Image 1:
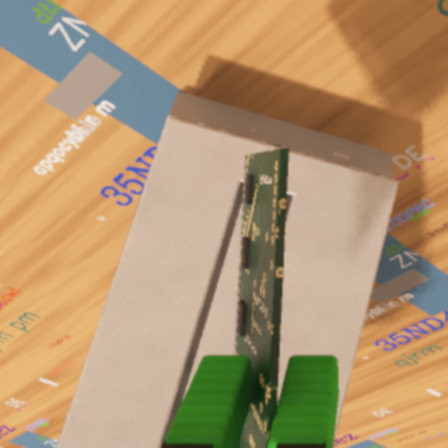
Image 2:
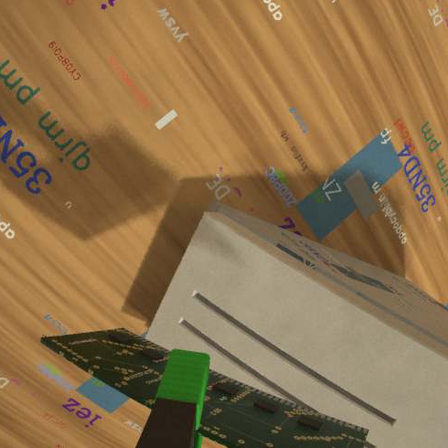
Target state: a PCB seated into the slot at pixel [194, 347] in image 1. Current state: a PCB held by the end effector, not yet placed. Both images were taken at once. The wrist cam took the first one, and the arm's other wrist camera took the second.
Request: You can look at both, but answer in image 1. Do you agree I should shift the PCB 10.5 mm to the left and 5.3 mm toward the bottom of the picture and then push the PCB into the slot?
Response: No. Tilt the PCB's rear end 6° to the left, pivoting on its leading end. Roll it 14° clockwise, as seen from its rear end. Then make that move, and slide it straight in.
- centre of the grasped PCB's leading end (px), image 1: x=237, y=355
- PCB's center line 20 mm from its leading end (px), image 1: x=250, y=383
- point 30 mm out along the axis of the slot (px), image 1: x=189, y=382
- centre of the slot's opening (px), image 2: x=271, y=385
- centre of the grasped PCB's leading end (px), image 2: x=233, y=381
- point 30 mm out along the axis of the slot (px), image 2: x=241, y=412
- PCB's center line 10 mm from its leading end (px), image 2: x=220, y=387
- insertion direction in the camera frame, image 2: [0.35, 0.07, 0.94]
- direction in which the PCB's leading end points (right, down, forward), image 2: [0.30, 0.16, 0.94]
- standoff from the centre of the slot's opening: 30.6 mm
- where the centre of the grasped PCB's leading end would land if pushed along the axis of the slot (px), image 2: x=266, y=358
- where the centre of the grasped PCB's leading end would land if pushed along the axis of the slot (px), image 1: x=233, y=325

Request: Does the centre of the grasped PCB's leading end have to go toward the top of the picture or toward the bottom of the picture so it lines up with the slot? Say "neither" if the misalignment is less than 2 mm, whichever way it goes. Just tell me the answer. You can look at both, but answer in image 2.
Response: down

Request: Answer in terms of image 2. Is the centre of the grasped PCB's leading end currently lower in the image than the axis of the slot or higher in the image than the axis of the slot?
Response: higher
